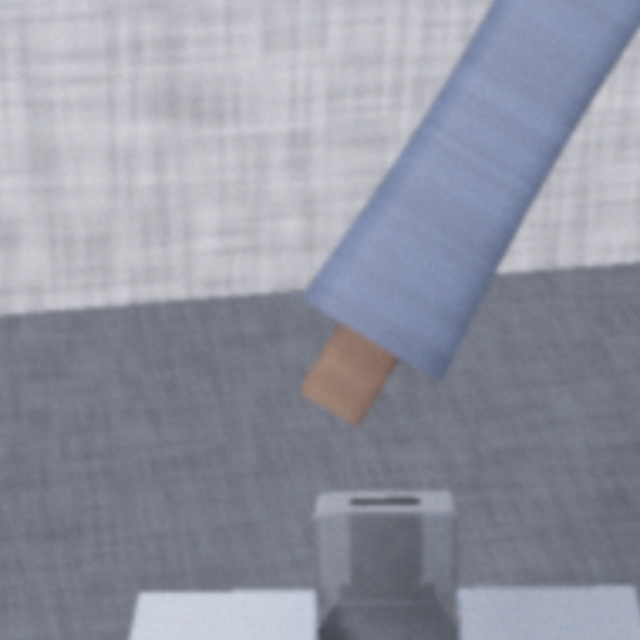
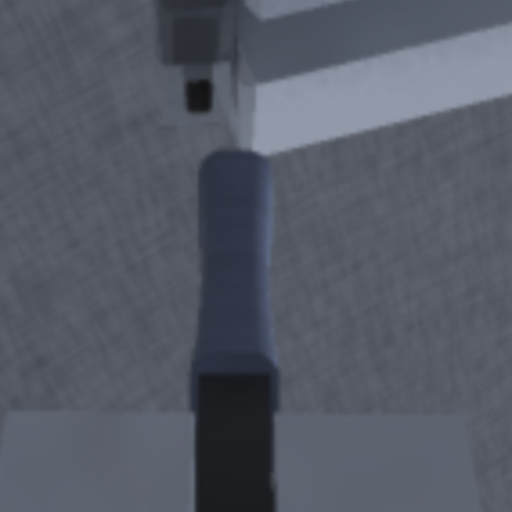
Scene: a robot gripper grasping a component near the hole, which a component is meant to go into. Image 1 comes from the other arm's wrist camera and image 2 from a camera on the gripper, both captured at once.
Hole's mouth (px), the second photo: (199, 97)
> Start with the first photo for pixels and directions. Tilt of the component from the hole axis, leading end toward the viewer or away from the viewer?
Toward
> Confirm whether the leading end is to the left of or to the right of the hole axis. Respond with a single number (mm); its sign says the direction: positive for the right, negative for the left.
-4.2
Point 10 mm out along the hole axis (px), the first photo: (383, 373)
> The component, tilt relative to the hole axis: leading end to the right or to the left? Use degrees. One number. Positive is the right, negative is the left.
-32
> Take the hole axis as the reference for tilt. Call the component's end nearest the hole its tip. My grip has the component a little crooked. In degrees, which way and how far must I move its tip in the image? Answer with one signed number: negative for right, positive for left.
-32°
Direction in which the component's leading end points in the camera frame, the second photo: [0.04, -0.43, 0.90]
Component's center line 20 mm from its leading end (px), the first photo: (467, 177)
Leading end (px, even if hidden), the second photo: (235, 183)
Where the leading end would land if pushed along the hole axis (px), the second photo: (229, 120)
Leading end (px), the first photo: (328, 408)
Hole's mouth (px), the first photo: (385, 501)
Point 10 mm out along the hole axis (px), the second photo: (206, 177)
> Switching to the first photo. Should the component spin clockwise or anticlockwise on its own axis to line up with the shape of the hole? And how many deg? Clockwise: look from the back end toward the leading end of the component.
0 degrees
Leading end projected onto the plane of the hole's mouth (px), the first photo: (330, 511)
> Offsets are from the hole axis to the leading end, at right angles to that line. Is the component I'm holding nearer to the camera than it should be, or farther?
It's nearer than it should be.
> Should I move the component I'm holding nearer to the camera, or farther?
I should move it farther.
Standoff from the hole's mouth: 7.9 mm
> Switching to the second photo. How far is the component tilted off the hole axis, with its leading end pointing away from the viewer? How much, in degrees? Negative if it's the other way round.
32
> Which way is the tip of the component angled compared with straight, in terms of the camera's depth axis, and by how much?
Away from the camera, 32°
